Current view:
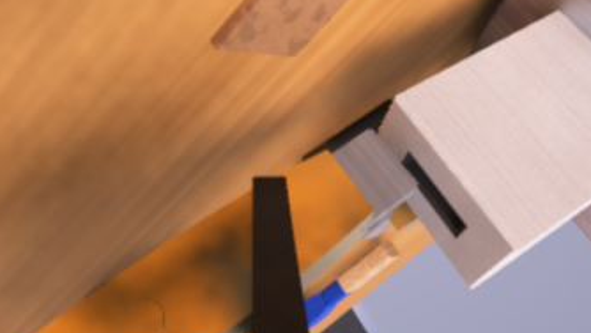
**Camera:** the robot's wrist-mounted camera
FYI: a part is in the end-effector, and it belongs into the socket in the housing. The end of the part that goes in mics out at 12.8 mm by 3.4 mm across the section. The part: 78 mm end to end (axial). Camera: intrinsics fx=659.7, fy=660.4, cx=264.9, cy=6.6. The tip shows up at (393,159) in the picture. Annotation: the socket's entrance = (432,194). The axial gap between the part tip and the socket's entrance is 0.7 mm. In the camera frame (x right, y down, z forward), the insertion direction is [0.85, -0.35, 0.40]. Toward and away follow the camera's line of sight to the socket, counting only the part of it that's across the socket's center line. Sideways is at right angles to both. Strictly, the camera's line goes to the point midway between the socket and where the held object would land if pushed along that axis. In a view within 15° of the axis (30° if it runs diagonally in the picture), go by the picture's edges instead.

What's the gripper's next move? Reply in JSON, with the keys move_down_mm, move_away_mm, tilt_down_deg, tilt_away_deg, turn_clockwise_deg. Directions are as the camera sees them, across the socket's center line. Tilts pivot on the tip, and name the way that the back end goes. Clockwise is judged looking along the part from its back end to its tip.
{"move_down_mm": 8.0, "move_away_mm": -4.1, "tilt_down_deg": -5, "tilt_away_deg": -7, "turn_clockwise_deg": 1}
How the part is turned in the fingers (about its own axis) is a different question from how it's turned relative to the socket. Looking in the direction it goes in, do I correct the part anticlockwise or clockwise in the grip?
anticlockwise
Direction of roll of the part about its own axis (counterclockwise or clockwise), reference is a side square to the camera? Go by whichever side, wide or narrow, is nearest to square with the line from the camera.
Counterclockwise
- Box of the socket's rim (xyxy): [403, 155, 463, 233]
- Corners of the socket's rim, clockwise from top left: (410,155), (463,224), (454,233), (403,166)
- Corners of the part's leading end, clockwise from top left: (371,128), (418,183), (414,190), (369,136)
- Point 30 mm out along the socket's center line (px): (279,288)
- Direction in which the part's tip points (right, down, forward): [0.82, -0.47, 0.32]
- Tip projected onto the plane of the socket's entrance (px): (396,157)
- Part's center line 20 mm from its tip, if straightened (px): (297,214)
